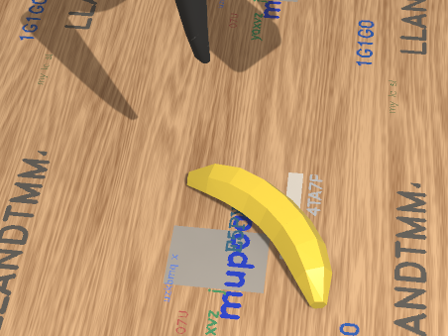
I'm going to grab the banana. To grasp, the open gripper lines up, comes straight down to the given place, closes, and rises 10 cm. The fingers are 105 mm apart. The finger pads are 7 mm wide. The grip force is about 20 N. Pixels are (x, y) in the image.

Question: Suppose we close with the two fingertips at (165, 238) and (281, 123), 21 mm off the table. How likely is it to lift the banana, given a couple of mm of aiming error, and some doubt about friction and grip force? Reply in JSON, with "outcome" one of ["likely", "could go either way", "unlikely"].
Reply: {"outcome": "could go either way"}
